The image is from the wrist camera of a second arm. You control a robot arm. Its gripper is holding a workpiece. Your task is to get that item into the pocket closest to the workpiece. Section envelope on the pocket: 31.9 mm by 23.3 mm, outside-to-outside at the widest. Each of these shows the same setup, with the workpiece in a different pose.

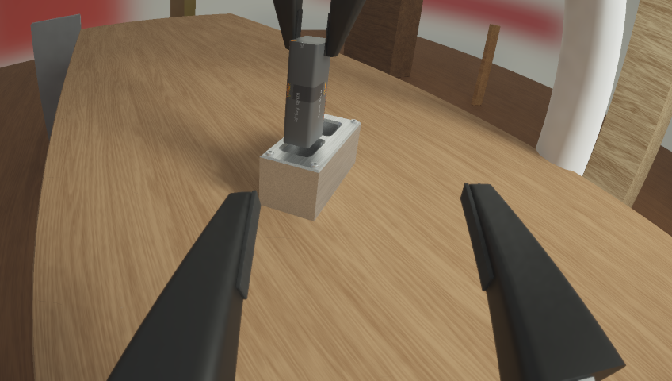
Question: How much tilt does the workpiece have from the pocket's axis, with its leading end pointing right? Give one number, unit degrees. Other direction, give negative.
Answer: 0
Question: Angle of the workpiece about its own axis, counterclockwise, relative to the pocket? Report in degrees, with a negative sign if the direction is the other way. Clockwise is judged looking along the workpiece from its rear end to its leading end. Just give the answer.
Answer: 0
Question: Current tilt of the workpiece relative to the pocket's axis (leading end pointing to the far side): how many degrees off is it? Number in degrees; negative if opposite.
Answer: 0
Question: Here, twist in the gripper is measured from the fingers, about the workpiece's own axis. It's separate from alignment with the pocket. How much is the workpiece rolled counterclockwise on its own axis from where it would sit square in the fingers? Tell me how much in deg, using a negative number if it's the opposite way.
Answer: 0
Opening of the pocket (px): (302, 144)
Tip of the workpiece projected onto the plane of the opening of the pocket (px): (302, 144)

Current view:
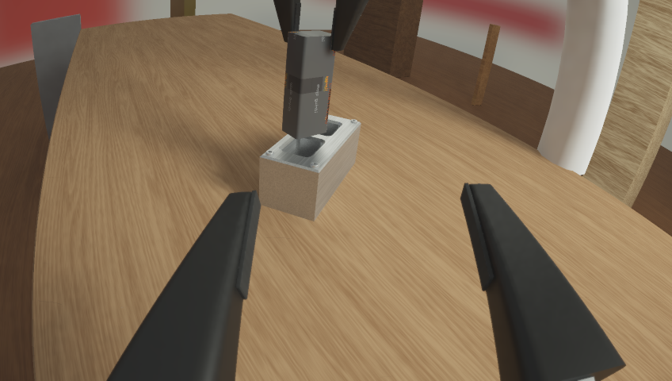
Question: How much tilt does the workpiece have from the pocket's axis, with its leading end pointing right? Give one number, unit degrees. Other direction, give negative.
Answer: 0
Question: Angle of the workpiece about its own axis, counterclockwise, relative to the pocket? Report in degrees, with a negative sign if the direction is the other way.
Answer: -30
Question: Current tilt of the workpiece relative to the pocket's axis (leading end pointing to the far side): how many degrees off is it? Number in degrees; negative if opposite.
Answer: 0
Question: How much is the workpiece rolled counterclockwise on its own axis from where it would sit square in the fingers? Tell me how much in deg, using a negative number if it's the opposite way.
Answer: -29
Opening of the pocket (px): (302, 144)
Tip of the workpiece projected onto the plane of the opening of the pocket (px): (303, 141)

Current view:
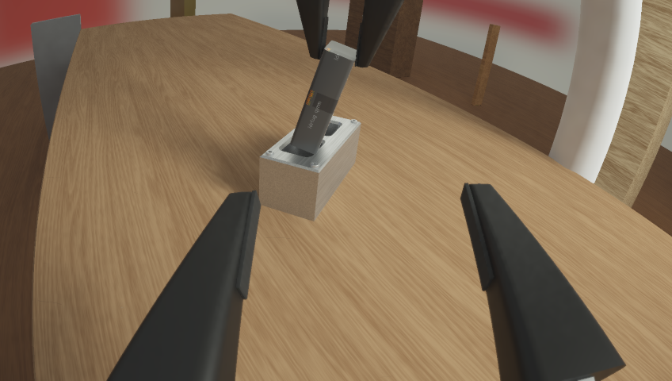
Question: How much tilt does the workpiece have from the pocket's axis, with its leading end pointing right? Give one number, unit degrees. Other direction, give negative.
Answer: -14
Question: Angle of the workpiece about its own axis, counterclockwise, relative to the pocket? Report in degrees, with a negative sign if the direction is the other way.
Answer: 11
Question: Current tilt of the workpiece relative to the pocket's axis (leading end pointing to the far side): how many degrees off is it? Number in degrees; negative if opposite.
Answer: 6
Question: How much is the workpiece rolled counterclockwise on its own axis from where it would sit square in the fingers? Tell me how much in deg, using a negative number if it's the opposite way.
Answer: 11
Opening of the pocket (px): (302, 144)
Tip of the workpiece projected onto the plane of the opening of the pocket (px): (306, 146)

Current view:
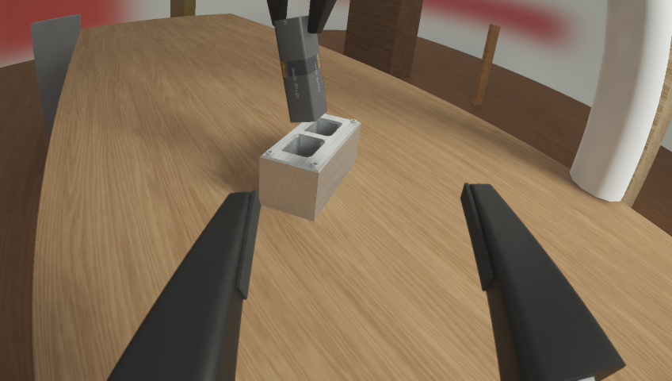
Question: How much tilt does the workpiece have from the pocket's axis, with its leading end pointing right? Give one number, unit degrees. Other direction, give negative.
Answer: 13
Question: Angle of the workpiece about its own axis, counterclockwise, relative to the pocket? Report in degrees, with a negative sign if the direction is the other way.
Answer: 3
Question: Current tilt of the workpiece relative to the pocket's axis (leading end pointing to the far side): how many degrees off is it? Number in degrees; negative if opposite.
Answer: -5
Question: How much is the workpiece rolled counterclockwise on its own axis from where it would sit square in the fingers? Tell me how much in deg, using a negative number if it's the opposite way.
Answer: 17
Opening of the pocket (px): (302, 144)
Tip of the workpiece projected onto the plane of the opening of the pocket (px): (307, 140)
